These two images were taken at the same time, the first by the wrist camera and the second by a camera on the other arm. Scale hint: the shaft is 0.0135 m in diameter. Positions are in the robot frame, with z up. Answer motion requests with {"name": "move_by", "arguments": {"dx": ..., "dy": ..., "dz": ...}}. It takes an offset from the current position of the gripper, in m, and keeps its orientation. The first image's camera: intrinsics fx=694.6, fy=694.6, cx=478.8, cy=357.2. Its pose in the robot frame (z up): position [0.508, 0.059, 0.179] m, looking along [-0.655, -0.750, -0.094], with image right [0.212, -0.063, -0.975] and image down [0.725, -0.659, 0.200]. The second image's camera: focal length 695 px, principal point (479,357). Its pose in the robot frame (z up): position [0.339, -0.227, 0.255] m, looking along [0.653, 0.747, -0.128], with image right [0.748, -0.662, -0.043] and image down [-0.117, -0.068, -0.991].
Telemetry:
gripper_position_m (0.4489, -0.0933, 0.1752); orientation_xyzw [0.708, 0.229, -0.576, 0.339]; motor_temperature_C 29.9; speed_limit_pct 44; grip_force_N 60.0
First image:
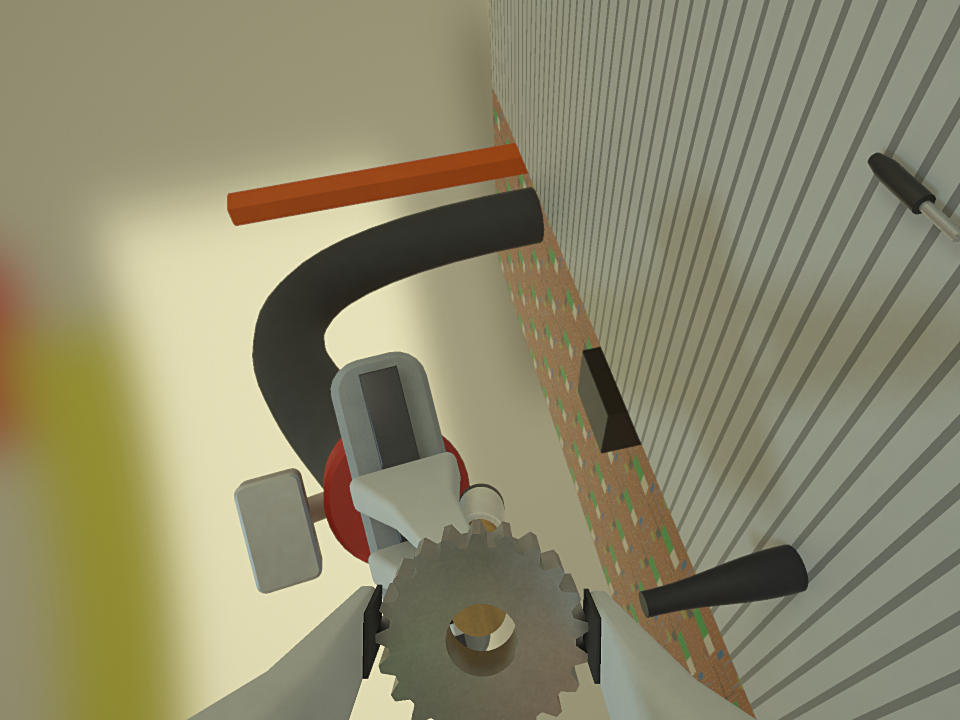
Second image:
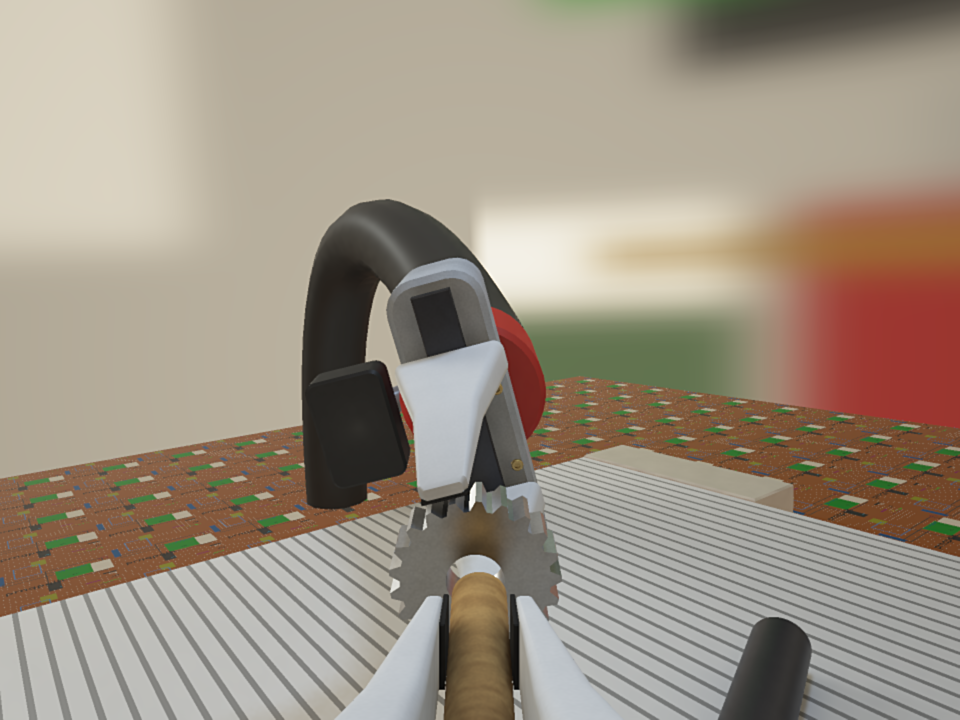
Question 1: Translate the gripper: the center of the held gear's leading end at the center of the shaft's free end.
{"name": "move_by", "arguments": {"dx": -0.0051, "dy": -0.0074, "dz": 0.0003}}
